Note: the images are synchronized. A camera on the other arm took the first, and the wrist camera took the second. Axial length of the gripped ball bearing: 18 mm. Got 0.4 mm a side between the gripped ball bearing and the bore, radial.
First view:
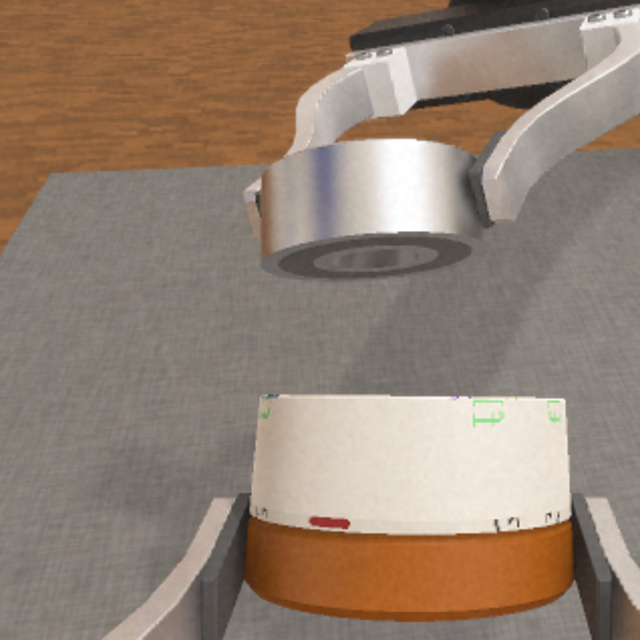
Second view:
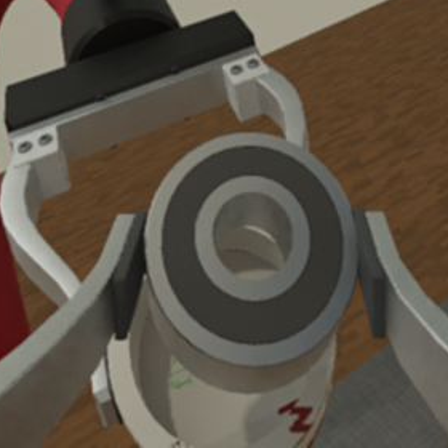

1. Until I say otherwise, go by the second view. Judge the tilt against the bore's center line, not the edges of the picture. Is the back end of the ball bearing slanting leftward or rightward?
It slants rightward.
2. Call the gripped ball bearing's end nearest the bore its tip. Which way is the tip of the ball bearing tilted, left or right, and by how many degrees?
Left, 6 degrees
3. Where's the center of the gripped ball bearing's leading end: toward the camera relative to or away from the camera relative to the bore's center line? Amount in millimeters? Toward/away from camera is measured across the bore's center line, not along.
Away, 3.0 mm
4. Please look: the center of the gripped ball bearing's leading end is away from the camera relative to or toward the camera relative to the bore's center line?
Away
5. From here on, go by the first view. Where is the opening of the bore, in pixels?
(413, 396)
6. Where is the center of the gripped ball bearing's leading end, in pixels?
(376, 259)
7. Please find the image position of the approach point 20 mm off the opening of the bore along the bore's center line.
(415, 287)
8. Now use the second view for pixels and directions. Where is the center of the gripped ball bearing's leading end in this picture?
(247, 266)
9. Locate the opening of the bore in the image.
(222, 324)
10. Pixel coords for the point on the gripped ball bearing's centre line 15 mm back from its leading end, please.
(252, 238)
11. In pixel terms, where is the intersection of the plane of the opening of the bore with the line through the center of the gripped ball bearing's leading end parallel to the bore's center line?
(249, 305)
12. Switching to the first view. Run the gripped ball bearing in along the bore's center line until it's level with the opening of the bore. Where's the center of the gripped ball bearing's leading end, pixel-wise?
(370, 396)
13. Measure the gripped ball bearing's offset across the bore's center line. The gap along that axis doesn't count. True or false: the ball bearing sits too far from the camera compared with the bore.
False
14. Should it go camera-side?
No.
